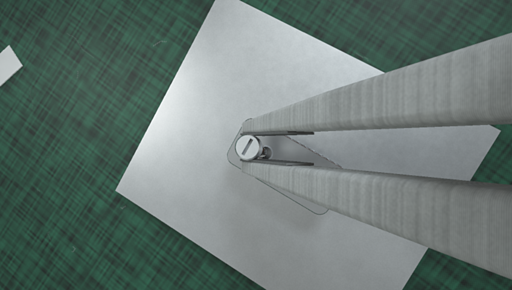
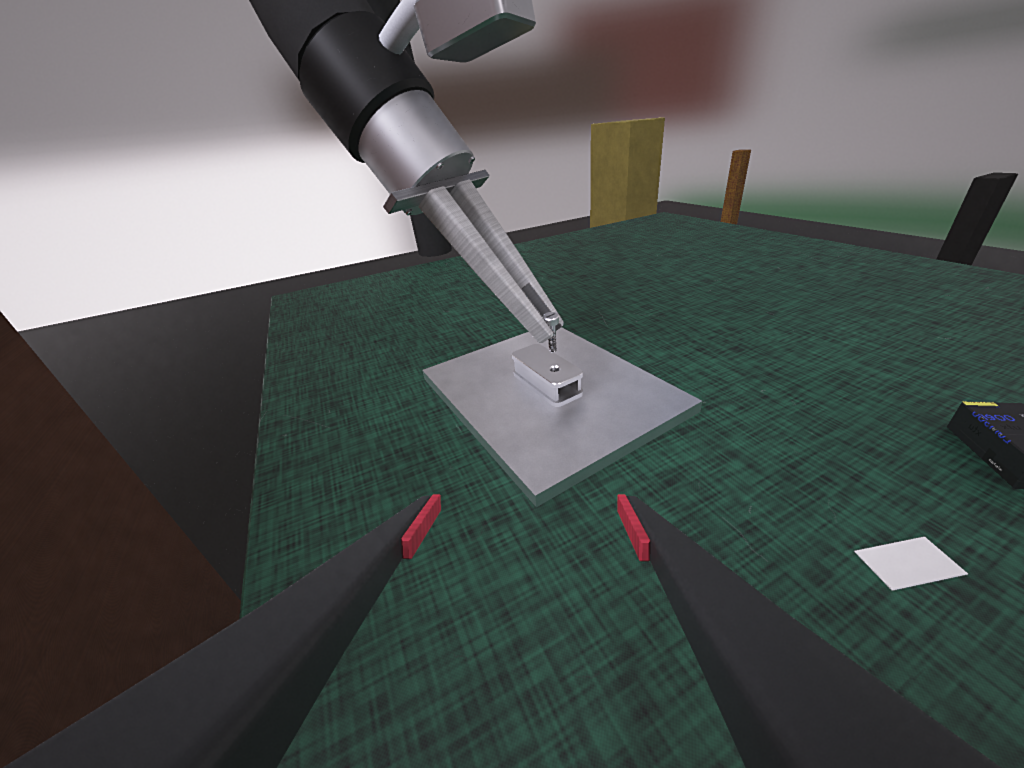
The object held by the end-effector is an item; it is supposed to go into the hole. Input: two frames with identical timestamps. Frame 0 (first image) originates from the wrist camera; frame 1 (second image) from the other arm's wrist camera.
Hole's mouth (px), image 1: x=265, y=153
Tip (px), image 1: x=260, y=152
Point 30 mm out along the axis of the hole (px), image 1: x=255, y=154
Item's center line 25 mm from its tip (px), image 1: x=249, y=147
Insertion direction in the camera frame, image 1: [0.19, 0.01, 0.98]
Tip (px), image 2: x=552, y=350
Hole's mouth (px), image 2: x=554, y=368
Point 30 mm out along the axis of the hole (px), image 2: x=553, y=333
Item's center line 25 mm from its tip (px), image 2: x=551, y=320
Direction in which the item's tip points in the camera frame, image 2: [0.10, 0.78, 0.61]
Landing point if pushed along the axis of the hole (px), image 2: x=553, y=369
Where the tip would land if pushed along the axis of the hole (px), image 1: x=265, y=151

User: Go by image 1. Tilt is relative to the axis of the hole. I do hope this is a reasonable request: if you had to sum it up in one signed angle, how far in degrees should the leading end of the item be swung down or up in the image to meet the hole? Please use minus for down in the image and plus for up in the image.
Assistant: +5°

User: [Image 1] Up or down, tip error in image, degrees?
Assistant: Down 5°
